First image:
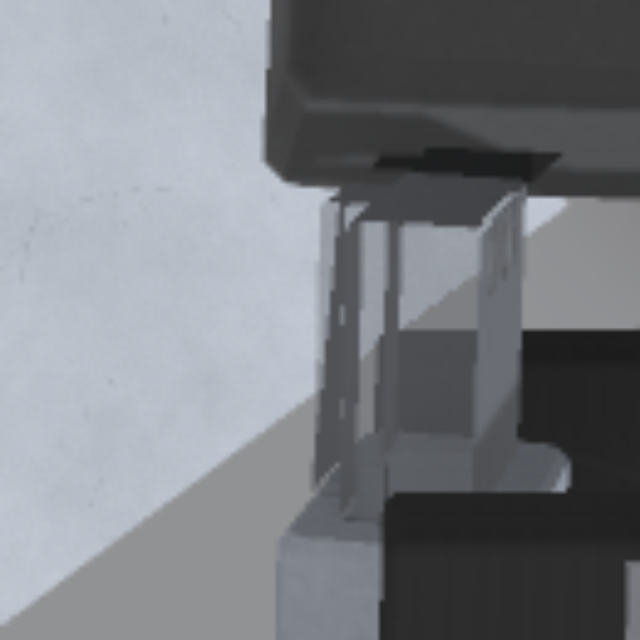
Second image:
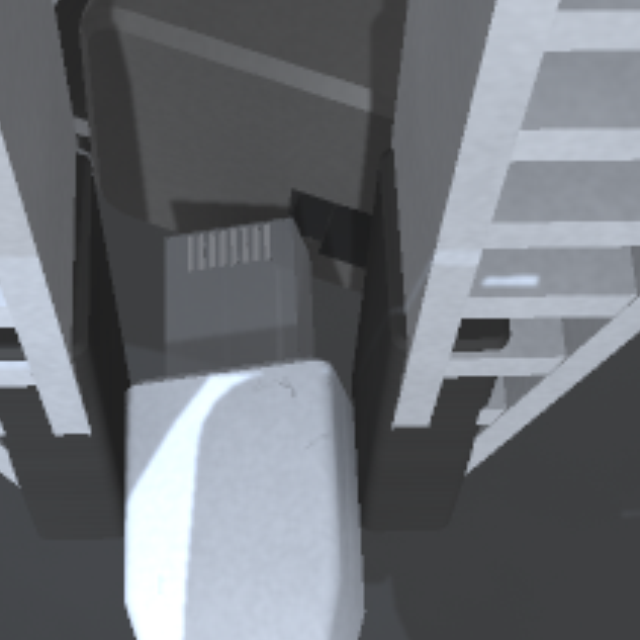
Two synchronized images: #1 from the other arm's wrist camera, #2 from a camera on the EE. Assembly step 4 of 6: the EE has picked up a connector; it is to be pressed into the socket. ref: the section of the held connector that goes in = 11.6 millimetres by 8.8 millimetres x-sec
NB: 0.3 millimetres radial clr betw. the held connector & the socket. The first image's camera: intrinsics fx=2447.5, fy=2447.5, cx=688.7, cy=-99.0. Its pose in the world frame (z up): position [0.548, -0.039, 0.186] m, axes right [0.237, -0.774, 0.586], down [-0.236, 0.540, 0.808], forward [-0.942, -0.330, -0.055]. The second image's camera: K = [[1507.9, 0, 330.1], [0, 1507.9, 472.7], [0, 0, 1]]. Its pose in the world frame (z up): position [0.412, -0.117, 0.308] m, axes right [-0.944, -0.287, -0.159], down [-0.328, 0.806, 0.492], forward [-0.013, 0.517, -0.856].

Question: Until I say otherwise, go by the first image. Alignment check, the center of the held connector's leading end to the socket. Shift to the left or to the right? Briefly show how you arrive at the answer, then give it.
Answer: Tip at (440, 198), socket at (482, 165)
Gap along the axis ≈ 3.1 mm
Pushed straight in, it lands at (442, 137)
Its miss has a component of 40.9 px to the left
Scale that way ≈ 19.07 px/mm
Offset = 40.9 / 19.07 = 2.1 mm
Answer: right

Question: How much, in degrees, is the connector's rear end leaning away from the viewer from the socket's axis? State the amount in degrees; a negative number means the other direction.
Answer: 20

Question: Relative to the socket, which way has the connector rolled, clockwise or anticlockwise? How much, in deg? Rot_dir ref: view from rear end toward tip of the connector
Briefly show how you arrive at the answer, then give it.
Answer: Across its tip, its midline runs from (354, 193) to (526, 204)
Matched to the socket, that would run from (352, 199) to (526, 198)
So it's rolled about 18° anticlockwise
Answer: anticlockwise, 18°

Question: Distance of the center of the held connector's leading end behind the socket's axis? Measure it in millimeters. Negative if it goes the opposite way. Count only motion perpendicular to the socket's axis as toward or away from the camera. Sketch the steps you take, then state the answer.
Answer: The first image: tip at (440, 198), socket at (482, 165)
The second image: tip at (238, 244), socket at (354, 231)
Let g be the gap along the axis, d the offset away from the first image's camera, and s the offset to the right in the first image
s ≈ -2.1 mm
In the first image it looks 1.7 mm out along the axis: 0.99 g + 0.14 d = 1.7
In the second image it looks -9.4 mm across the axis (right is positive): 0.98 d - 0.17 s = -9.4
Solving: g = 3.1 mm, d = -10.0 mm
Answer: -10.0
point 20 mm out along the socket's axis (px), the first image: (471, 544)
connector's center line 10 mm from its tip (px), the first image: (434, 392)
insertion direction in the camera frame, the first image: [0.01, -0.97, 0.24]
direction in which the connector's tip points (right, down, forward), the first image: [0.04, -0.99, -0.10]
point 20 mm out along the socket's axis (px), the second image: (283, 429)
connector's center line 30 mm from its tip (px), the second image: (246, 560)
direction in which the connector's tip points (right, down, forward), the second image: [-0.04, -0.92, 0.38]
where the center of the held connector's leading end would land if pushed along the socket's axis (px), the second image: (249, 216)
